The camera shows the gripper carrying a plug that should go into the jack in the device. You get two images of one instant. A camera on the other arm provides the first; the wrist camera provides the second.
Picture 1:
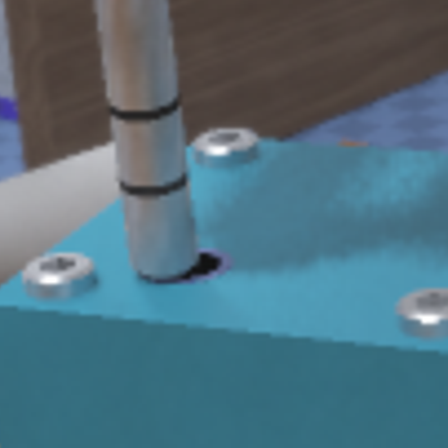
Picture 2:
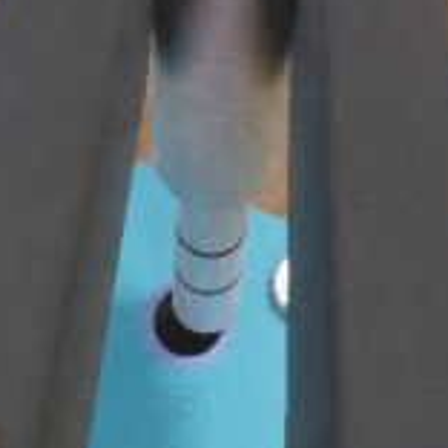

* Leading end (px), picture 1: (165, 268)
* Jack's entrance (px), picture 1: (184, 266)
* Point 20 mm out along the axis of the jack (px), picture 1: (161, 57)
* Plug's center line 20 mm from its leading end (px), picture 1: (140, 70)
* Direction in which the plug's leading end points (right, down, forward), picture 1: [0.14, 0.93, 0.33]
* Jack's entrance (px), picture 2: (188, 321)
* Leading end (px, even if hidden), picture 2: (206, 305)
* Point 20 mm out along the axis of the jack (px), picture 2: (194, 254)
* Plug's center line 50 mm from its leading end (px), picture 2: (224, 19)
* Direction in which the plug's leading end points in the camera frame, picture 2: [-0.07, 0.65, 0.76]
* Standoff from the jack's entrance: 0 mm
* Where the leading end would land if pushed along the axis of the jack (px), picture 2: (205, 306)
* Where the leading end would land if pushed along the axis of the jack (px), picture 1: (165, 272)
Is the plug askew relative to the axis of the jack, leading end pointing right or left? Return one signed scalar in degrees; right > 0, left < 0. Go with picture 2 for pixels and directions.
1
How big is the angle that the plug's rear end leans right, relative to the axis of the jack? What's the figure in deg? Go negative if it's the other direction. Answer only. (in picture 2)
-1
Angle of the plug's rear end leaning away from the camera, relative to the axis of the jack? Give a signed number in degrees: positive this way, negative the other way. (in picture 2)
8
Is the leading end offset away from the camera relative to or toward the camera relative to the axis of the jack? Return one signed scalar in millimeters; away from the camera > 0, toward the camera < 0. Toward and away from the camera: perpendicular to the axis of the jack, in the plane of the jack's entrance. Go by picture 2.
2
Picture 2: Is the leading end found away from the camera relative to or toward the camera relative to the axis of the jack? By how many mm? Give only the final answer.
Away, 2 mm
